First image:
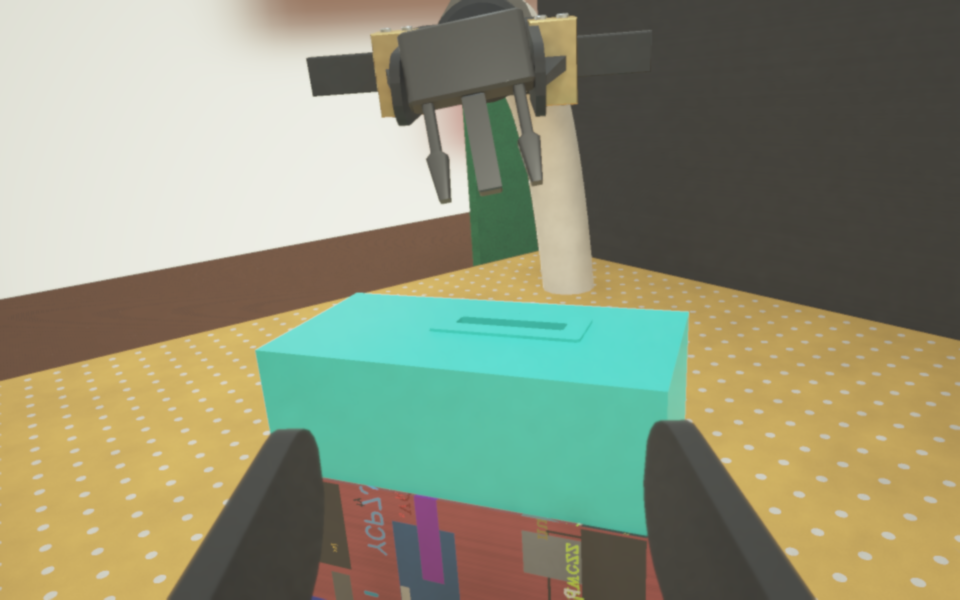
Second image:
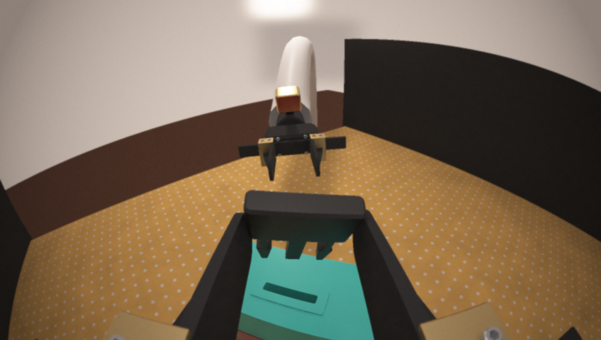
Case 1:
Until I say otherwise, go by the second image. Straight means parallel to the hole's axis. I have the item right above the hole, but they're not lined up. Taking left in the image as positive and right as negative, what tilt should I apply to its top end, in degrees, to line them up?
6°
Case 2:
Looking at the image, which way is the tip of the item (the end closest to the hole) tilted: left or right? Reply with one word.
left
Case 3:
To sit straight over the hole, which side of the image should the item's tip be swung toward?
Right
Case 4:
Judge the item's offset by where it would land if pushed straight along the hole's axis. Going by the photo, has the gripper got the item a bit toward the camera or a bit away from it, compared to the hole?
A bit toward the camera, 1.8 mm.
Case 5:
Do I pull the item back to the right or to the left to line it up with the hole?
left
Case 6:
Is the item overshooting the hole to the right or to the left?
right
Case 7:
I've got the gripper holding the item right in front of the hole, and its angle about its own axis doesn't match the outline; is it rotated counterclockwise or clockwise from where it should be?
It's rotated 20° counterclockwise from where it should be.
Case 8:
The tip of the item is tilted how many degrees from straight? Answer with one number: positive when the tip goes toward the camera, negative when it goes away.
-24°
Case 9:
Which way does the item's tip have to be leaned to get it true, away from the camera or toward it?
Toward
